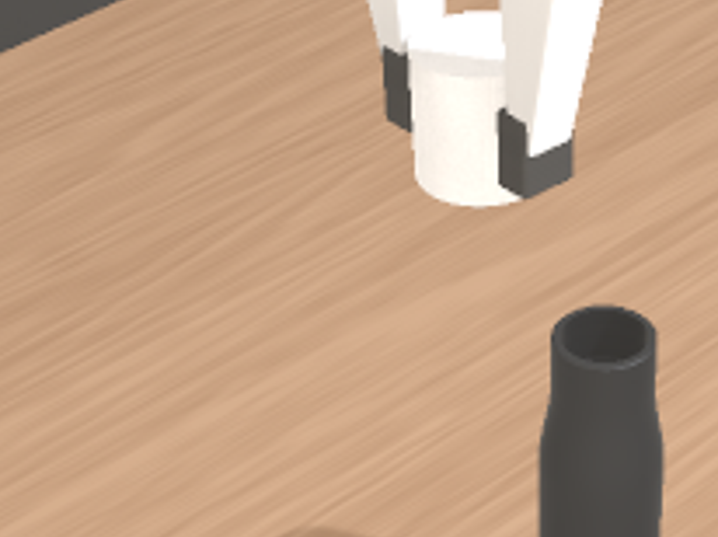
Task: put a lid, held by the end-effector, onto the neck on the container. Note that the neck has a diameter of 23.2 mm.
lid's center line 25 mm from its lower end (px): [479, 55]
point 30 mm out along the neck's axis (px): [607, 220]
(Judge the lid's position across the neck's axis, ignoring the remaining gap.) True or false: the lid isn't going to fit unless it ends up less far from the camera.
False
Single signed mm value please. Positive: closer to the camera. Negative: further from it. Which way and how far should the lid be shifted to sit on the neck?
-19.7
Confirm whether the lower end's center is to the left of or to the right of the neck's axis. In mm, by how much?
left, 24.9 mm
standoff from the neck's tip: 55.1 mm
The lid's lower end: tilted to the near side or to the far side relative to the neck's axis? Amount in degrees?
near side, 2.7 degrees
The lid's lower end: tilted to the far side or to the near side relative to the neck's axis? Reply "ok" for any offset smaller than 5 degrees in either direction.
ok
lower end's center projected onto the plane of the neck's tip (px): [487, 392]
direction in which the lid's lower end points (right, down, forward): [0.05, 0.78, 0.63]
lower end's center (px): [483, 171]
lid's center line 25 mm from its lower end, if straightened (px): [481, 58]
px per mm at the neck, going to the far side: 2.8
